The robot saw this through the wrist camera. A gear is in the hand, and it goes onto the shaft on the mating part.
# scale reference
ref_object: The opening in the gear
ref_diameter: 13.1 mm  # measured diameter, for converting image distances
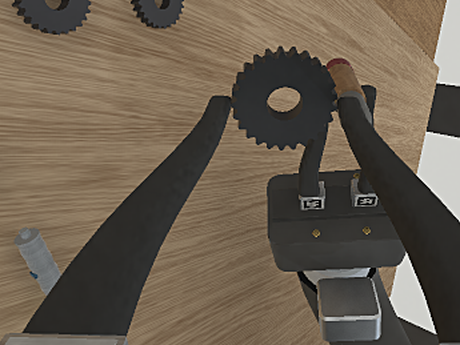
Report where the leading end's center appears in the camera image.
(283, 96)
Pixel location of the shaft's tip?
(357, 122)
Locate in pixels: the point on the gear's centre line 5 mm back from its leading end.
(284, 101)
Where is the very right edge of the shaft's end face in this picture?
(368, 120)
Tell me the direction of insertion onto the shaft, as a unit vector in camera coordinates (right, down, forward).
[0.02, -0.44, 0.90]
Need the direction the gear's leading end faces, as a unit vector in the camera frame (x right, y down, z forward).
[-0.07, -0.44, 0.90]
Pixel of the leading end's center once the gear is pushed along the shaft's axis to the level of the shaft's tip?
(283, 93)
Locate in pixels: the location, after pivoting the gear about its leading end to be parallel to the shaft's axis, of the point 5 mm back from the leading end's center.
(283, 101)
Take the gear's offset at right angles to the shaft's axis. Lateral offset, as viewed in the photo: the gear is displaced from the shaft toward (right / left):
Left
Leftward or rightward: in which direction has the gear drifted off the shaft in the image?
Leftward
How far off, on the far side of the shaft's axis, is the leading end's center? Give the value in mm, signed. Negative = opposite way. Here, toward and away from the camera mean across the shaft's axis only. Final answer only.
-18
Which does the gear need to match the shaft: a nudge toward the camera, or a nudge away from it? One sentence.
It needs a nudge away from the camera.
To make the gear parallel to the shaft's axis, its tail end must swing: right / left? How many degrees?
left, 5°
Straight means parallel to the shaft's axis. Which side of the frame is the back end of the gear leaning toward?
Right
